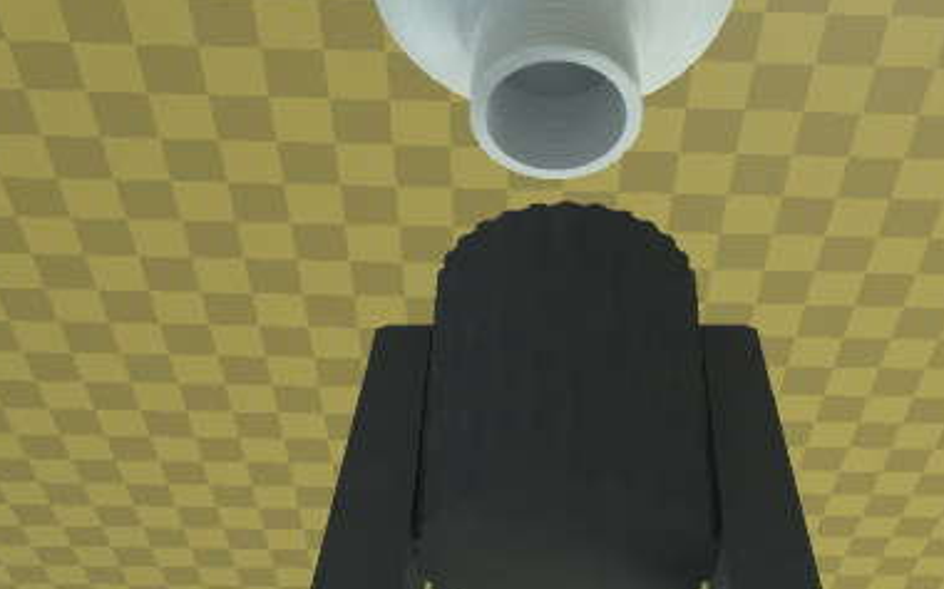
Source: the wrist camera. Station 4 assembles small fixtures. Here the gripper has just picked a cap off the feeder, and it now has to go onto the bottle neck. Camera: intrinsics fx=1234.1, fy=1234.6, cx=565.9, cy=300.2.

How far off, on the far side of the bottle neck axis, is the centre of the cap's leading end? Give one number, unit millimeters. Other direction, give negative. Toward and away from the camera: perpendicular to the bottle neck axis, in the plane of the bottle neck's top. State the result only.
0.0
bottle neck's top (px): (556, 117)
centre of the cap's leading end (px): (566, 292)
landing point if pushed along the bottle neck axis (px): (563, 117)
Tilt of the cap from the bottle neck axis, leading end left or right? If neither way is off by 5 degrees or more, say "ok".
ok
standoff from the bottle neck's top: 26.5 mm
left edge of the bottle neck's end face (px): (469, 119)
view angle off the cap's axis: 49 degrees
